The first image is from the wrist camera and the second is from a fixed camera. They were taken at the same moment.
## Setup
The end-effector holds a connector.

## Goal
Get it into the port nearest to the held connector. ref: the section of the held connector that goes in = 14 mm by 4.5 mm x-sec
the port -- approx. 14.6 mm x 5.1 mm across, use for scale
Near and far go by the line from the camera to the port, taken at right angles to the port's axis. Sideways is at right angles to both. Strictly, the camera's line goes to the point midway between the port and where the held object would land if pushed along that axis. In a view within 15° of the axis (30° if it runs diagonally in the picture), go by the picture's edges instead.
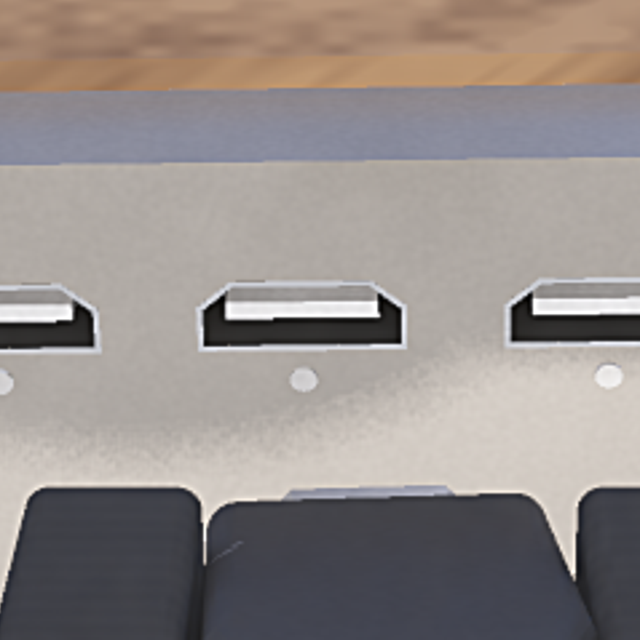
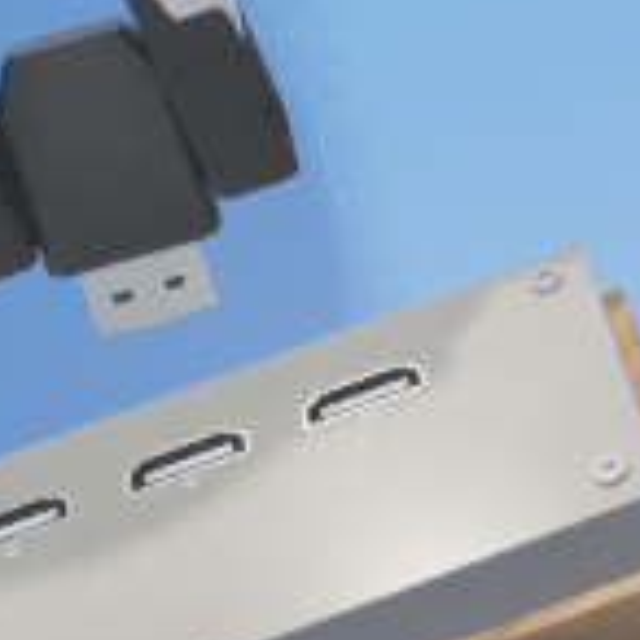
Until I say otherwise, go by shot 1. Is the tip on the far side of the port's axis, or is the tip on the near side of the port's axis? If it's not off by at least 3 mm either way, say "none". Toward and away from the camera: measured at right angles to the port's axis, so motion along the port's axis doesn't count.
none

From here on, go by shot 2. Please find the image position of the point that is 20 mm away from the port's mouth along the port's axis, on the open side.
(126, 343)

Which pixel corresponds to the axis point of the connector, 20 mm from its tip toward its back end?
(106, 162)

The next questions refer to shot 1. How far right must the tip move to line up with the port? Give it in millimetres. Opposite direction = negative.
-5

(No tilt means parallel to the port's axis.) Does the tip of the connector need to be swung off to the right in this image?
Yes.

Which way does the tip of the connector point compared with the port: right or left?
Left

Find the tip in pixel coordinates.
(368, 520)

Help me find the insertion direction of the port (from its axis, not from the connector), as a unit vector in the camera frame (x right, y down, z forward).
[0.01, -0.39, 0.92]

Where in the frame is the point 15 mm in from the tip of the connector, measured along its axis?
(383, 599)

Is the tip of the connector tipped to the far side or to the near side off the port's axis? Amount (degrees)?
20.4° to the far side

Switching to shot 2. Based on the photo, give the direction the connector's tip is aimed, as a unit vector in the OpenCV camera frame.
[0.21, 0.90, 0.38]

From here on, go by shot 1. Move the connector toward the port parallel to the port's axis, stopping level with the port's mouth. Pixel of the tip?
(372, 325)

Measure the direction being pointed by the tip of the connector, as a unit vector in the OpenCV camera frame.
[-0.07, -0.05, 1.00]

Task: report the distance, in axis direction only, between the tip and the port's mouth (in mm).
23

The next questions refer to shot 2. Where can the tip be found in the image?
(160, 316)

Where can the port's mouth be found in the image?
(186, 458)

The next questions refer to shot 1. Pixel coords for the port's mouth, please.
(301, 315)

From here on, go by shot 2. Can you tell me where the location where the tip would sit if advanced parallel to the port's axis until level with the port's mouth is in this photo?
(228, 447)

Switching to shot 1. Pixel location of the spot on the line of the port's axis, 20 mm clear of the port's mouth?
(289, 483)
